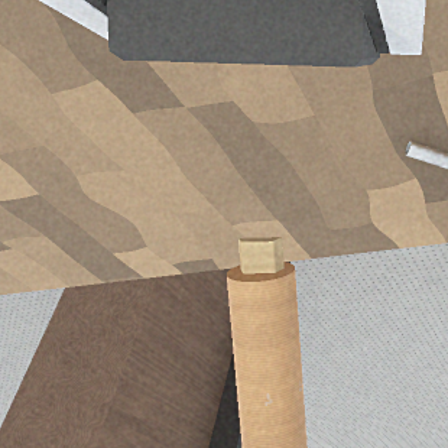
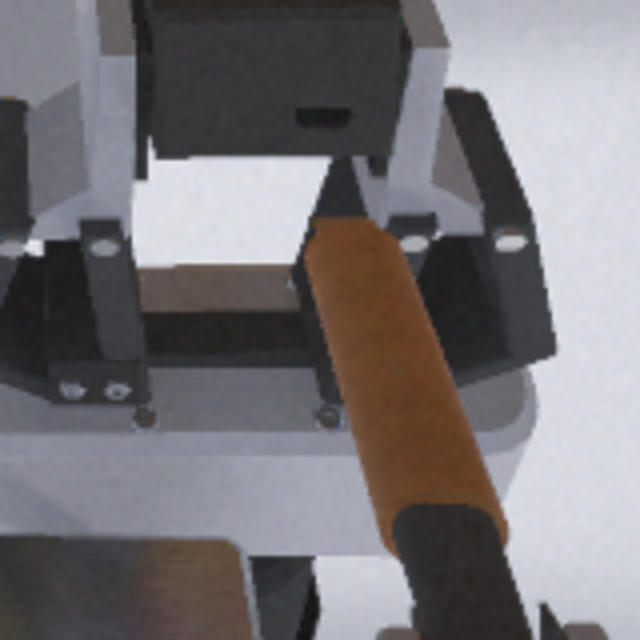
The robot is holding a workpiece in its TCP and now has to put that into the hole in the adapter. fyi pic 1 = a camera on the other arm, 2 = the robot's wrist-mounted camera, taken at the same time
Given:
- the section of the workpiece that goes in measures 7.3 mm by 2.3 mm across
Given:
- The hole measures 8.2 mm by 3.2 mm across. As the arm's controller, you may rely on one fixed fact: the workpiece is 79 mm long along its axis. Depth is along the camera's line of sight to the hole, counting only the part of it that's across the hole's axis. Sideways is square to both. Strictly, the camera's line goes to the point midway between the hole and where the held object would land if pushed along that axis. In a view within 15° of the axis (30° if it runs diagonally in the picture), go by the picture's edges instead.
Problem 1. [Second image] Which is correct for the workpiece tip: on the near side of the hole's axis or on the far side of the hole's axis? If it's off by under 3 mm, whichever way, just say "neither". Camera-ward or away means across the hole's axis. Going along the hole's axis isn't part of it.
Near side
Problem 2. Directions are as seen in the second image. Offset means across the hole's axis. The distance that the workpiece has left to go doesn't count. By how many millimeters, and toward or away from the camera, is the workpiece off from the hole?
8.3 mm toward the camera.
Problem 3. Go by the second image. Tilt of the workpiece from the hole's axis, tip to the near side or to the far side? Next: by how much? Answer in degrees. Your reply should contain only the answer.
Far side, 4°
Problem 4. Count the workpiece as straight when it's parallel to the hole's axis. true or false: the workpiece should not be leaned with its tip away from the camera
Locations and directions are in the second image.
true
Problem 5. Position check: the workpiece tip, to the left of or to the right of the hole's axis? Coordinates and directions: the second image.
Left
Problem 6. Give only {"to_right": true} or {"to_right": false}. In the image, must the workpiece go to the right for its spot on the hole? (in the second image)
{"to_right": true}
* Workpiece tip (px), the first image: [258, 239]
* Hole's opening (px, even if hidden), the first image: [208, 61]
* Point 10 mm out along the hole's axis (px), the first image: [209, 128]
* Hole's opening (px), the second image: [322, 118]
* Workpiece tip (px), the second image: [343, 225]
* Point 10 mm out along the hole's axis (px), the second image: [341, 165]
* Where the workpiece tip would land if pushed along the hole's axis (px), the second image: [287, 77]
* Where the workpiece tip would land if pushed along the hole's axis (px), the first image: [256, 62]
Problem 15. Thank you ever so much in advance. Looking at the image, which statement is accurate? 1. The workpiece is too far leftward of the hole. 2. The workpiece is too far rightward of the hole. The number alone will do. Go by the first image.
2
